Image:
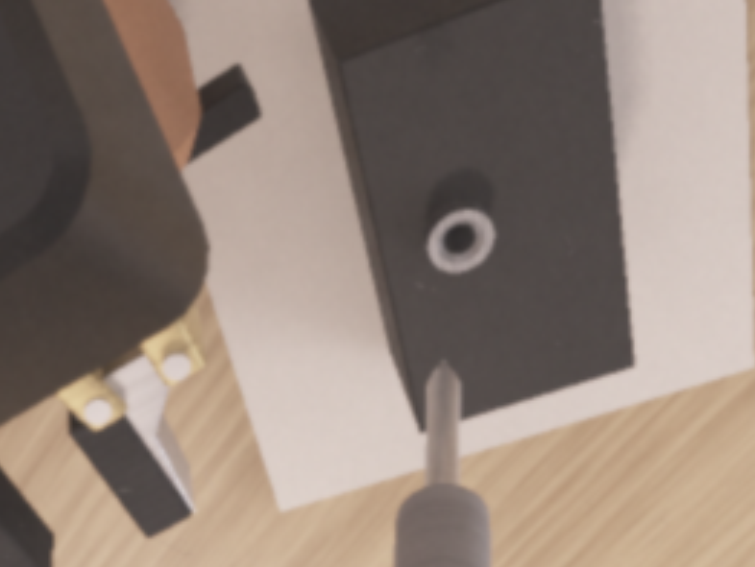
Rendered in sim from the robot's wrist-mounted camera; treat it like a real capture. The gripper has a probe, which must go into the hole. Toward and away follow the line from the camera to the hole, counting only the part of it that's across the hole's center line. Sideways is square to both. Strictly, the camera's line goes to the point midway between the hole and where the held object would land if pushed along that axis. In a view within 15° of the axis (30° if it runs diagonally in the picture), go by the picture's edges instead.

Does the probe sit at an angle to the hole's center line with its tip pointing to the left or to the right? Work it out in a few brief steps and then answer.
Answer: Tip at (443, 362)
30 mm back along its center line: (442, 472)
If it were straight, that would be at (490, 472)
The difference has a component of 42.7 px to the left
At about 7.71 px/mm, that's 42.7 / 7.71 = 5.5 mm
Its back end leans asin(5.5 / 30) = 11° that way, so its tip points to the right
Answer: right

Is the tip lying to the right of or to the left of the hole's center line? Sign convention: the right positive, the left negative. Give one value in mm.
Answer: -9.7

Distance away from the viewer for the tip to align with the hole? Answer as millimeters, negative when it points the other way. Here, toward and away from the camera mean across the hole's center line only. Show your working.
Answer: Tip at (443, 362), hole at (461, 241)
Gap along the axis ≈ 22.6 mm
Pushed straight in, it lands at (414, 292)
Its miss has a component of 22.9 px away from the viewer
Scale that way ≈ 5.38 px/mm
Offset = 22.9 / 5.38 = 4.3 mm
Answer: -4.3

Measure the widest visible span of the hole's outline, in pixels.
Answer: 37

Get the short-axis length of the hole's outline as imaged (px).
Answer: 29

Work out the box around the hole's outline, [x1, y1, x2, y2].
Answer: [443, 225, 478, 257]

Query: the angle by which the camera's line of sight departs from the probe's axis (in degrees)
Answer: 29

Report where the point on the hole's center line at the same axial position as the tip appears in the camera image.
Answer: (495, 308)
